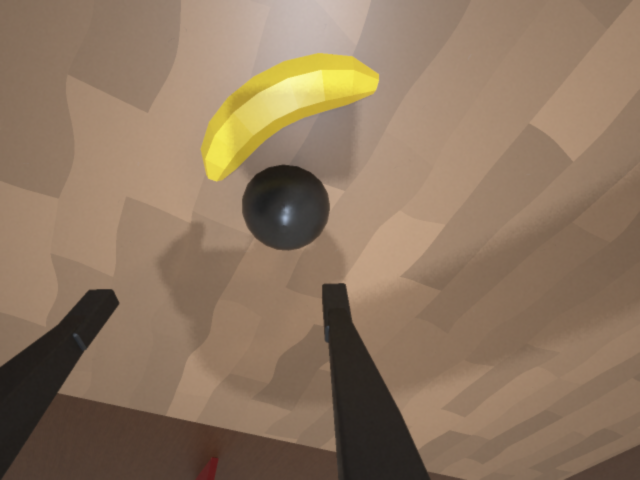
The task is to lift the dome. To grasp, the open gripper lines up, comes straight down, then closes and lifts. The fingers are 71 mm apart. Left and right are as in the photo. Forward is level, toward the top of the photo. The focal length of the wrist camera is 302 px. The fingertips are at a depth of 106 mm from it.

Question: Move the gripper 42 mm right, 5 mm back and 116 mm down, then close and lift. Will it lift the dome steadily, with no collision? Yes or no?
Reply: No
